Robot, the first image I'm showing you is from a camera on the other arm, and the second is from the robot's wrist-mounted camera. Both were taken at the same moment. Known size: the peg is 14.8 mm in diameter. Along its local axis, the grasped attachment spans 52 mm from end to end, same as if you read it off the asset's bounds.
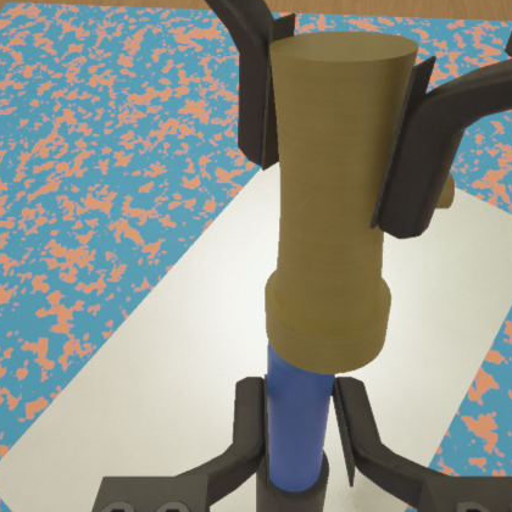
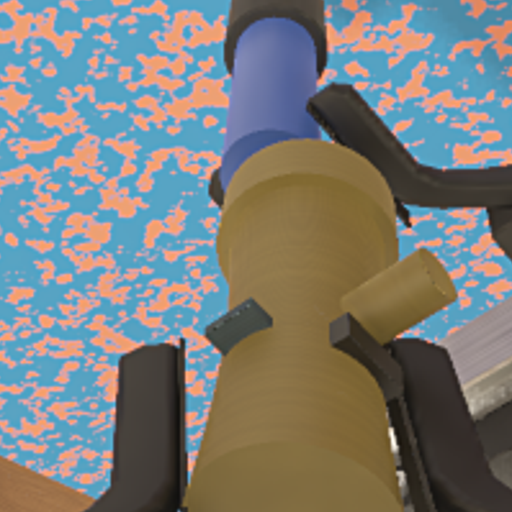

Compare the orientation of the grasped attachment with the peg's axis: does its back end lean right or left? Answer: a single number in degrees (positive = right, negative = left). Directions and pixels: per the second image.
-3
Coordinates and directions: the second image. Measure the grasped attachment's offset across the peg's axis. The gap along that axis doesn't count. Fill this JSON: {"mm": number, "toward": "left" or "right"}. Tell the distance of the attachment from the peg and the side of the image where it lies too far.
{"mm": 5.0, "toward": "right"}
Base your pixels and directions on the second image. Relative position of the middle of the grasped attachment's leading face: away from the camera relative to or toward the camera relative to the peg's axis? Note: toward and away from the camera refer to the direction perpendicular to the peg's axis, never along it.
Away
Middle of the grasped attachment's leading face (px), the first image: [324, 328]
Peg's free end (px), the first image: [302, 345]
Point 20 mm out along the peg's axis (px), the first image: [308, 271]
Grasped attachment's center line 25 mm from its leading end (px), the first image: [331, 216]
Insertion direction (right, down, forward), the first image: [0.00, 0.82, 0.57]
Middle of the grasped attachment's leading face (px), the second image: [308, 213]
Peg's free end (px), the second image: [271, 175]
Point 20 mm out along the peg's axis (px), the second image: [268, 254]
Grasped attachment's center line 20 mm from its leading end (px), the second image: [303, 304]
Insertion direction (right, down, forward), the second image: [0.11, -0.36, 0.93]
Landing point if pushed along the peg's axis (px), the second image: [307, 180]
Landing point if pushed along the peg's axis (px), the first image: [320, 359]
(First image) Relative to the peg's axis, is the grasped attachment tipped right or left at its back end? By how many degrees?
Left, 2 deg
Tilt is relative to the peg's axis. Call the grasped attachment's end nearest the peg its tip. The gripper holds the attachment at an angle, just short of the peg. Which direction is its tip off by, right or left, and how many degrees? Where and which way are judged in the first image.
Right, 2 degrees
